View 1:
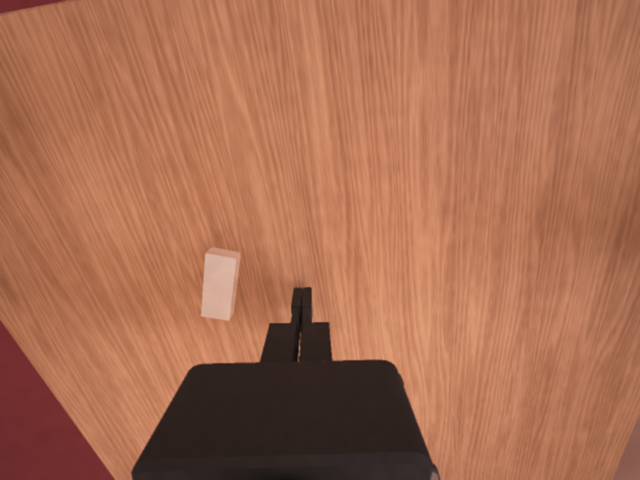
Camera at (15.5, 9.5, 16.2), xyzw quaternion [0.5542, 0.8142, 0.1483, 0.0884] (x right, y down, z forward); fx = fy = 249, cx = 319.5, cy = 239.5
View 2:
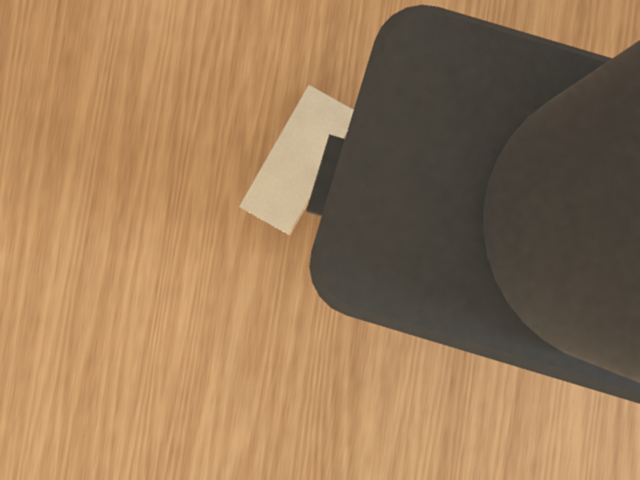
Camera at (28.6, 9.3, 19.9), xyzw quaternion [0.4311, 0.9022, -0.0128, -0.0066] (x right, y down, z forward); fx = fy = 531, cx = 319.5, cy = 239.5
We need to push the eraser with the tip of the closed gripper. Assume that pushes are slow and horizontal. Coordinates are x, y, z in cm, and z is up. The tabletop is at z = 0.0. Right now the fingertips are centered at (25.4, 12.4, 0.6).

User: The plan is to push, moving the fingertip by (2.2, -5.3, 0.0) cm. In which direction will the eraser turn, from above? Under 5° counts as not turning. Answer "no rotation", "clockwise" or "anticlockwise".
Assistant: clockwise
